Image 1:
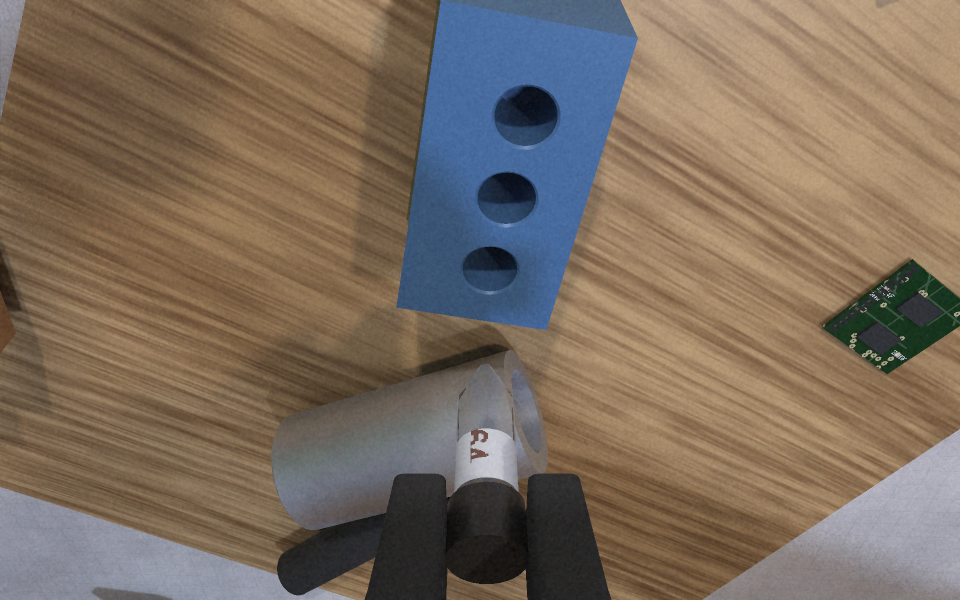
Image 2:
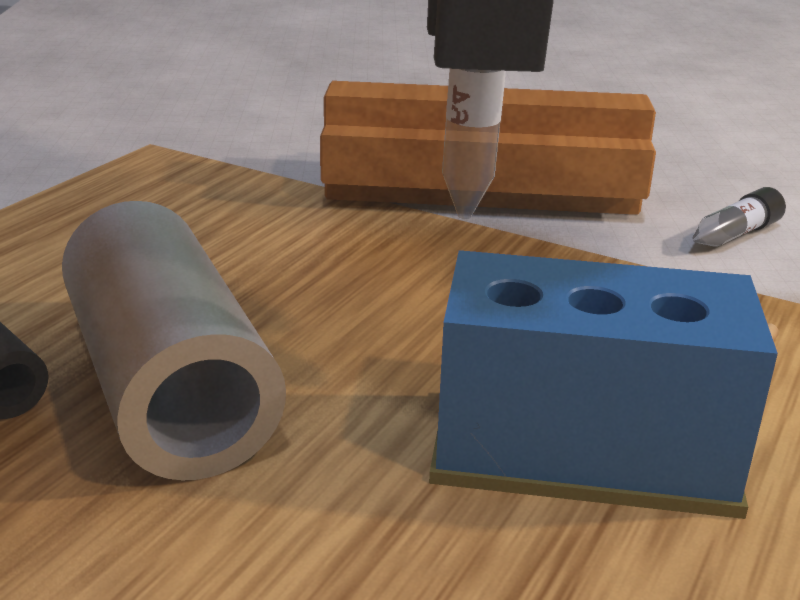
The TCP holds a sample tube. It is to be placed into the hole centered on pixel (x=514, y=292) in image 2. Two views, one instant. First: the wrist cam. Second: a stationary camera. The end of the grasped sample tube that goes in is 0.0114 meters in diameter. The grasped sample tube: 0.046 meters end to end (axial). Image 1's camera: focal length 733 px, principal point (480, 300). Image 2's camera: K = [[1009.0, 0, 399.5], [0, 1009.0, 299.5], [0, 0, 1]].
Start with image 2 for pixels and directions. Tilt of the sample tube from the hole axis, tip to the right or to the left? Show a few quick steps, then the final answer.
Tip at (464, 216)
30 mm back along its center line: (476, 83)
If it were straight, that would be at (472, 82)
The difference has a component of 3.9 px to the right
At about 4.88 px/mm, that's 3.9 / 4.88 = 0.8 mm
Its rear end leans asin(0.8 / 30) = 2° that way, so its tip points to the left
Answer: Left
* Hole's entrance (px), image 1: (489, 271)
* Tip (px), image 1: (485, 368)
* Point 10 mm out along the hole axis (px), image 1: (489, 298)
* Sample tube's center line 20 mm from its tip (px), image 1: (485, 438)
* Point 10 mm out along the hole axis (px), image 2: (517, 253)
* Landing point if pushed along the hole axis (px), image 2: (459, 290)
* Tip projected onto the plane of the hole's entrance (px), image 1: (486, 313)
